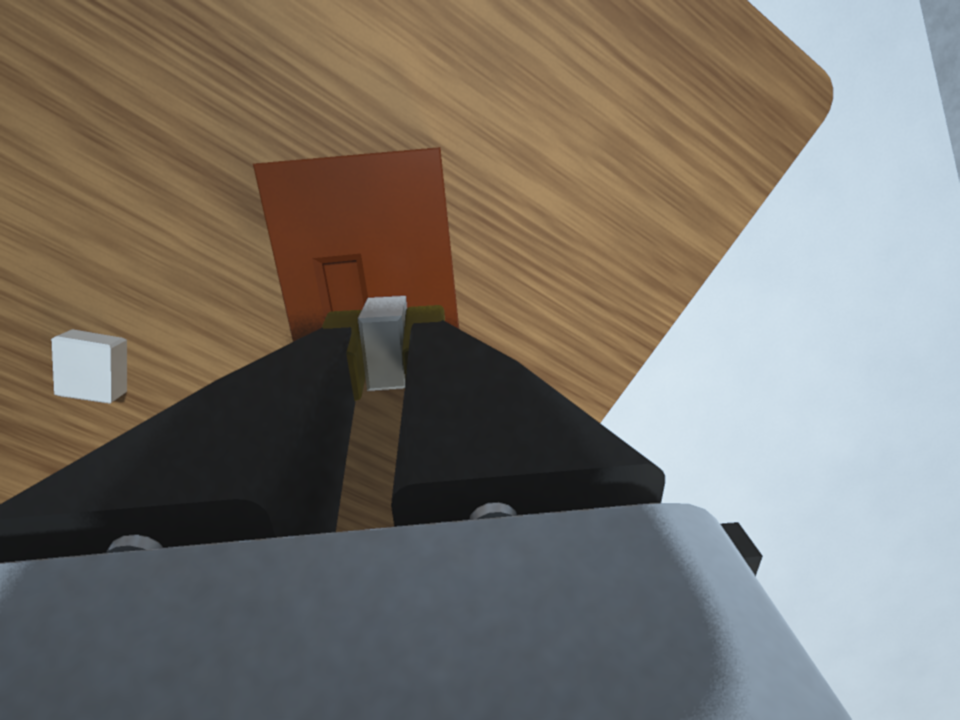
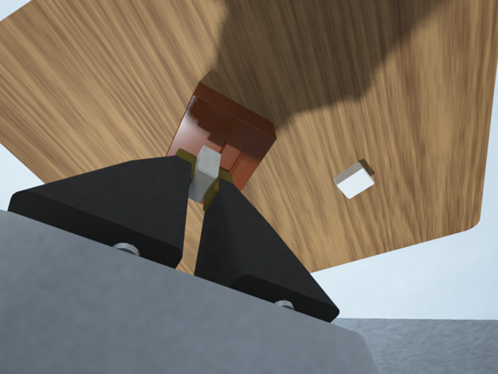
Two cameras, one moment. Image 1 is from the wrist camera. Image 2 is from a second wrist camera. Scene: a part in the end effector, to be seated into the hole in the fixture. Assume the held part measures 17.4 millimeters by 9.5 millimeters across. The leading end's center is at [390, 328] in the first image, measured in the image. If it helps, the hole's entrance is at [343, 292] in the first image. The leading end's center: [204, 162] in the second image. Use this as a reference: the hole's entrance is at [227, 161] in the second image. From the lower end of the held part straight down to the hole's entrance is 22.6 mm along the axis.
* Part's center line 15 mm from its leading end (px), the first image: [386, 346]
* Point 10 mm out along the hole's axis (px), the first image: [337, 300]
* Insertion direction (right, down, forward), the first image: [-0.09, -0.34, 0.94]
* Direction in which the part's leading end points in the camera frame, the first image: [-0.09, -0.34, 0.94]
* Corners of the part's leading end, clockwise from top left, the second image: [204, 146], [218, 153], [204, 176], [190, 169]
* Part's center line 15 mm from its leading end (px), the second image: [200, 178]
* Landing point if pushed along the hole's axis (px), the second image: [209, 142]
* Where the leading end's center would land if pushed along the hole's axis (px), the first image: [396, 307]

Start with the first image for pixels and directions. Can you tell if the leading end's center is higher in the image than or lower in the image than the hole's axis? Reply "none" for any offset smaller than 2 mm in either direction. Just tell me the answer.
Lower

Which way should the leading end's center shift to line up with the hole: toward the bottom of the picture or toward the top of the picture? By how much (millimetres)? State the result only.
5.0 mm up

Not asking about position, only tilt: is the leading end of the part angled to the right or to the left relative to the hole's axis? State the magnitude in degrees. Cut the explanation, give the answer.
0°

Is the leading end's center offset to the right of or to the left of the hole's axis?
Right

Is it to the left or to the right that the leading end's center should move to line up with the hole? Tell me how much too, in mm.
15.4 mm left

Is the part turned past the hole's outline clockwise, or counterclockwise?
clockwise

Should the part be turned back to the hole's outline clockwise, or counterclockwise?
counterclockwise
